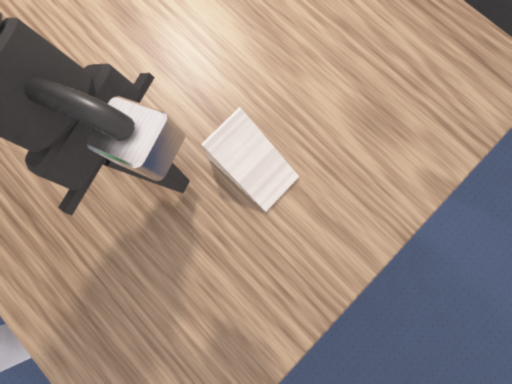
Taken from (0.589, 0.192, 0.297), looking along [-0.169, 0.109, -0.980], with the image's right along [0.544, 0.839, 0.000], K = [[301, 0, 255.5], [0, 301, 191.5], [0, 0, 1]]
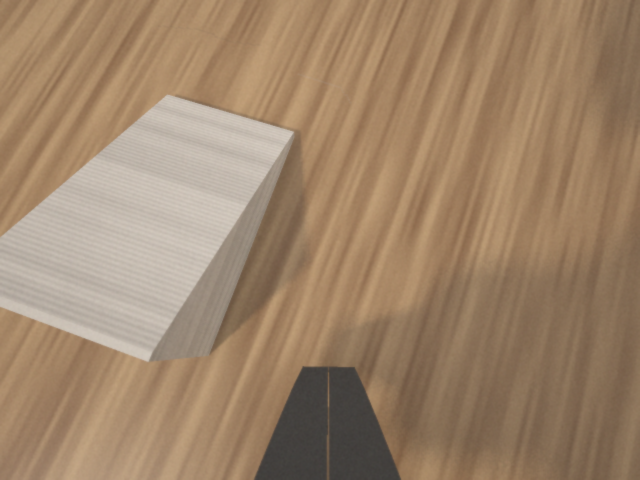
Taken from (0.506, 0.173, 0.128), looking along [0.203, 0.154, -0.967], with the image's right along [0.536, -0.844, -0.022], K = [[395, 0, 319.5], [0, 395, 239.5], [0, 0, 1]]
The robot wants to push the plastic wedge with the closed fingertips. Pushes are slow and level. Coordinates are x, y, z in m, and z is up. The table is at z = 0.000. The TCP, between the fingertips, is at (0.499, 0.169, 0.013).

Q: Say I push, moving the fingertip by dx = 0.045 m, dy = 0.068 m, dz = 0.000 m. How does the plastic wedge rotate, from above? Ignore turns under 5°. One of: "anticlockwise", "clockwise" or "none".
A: anticlockwise

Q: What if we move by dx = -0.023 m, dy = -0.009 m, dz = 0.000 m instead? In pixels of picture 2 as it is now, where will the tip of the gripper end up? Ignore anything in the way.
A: (310, 469)

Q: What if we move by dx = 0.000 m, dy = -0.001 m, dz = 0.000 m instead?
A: (330, 373)
